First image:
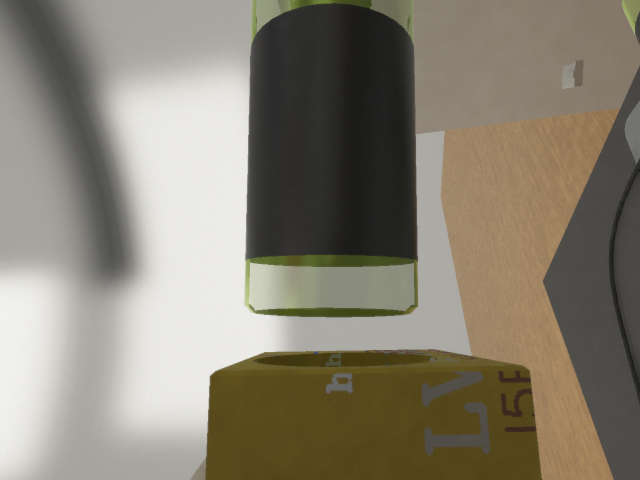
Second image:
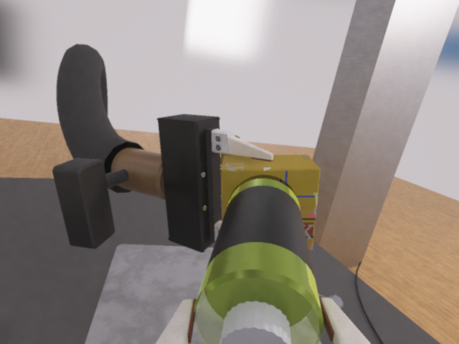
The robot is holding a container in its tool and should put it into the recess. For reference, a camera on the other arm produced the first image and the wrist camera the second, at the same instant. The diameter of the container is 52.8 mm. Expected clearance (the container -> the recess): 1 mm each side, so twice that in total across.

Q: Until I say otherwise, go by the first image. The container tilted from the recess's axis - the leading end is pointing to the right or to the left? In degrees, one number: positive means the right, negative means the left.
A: -1

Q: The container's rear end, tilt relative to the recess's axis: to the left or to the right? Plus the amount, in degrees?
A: Right, 1°

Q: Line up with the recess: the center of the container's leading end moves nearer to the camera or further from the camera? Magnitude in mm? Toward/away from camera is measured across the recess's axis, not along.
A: Further, 0.8 mm

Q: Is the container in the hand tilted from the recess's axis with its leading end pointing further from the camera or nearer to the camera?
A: Further

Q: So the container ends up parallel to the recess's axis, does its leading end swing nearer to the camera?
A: Yes

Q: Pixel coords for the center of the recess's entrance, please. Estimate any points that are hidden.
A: (344, 358)

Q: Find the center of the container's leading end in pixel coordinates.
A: (331, 311)

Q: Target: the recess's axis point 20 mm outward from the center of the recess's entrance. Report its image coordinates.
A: (343, 292)

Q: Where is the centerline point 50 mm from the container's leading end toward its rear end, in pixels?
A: (331, 154)

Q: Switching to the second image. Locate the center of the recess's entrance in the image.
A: (262, 207)

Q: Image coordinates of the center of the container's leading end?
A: (263, 210)

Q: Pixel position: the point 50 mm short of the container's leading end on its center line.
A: (261, 250)

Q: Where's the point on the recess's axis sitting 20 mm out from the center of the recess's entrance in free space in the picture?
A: (264, 219)

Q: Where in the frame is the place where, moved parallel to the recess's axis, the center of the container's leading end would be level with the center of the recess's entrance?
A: (262, 202)

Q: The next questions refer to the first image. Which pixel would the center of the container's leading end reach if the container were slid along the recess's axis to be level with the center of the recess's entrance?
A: (331, 358)

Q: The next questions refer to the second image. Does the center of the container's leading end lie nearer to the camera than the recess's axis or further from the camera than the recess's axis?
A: Nearer
